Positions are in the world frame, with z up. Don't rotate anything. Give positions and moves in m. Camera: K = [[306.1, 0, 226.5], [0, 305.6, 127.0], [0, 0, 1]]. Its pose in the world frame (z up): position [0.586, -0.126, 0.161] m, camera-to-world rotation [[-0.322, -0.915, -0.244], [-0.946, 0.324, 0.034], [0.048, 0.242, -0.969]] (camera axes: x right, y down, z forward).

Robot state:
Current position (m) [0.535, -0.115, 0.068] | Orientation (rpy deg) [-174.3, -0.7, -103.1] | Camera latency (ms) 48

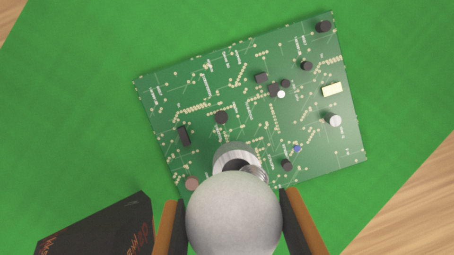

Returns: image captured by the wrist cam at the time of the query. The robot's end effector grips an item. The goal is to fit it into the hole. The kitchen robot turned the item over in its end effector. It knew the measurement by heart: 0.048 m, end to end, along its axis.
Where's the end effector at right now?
[0.535, -0.115, 0.068]
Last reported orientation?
[-174.3, -0.7, -103.1]
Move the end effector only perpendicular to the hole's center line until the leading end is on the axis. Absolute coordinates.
[0.532, -0.108, 0.068]
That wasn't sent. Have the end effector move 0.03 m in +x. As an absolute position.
[0.565, -0.115, 0.068]
